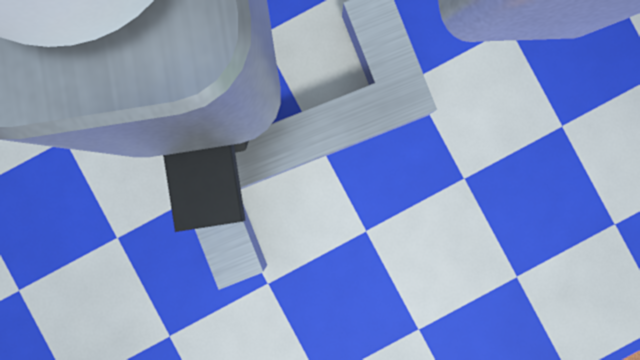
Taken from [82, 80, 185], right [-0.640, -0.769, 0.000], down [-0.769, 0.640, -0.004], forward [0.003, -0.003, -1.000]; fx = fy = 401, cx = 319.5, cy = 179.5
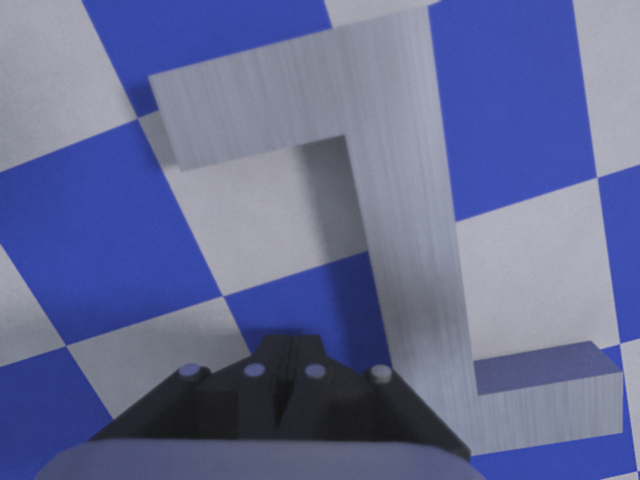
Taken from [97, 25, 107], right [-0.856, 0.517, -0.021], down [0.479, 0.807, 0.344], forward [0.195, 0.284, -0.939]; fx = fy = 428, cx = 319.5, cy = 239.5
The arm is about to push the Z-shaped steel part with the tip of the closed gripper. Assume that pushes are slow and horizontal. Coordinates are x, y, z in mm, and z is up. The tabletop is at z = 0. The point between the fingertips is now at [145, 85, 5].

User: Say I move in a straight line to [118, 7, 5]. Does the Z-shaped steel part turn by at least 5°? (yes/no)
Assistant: yes

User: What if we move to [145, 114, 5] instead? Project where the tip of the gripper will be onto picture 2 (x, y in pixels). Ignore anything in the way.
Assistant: [344, 438]

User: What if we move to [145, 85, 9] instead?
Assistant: [290, 374]

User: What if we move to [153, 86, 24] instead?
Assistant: [262, 431]
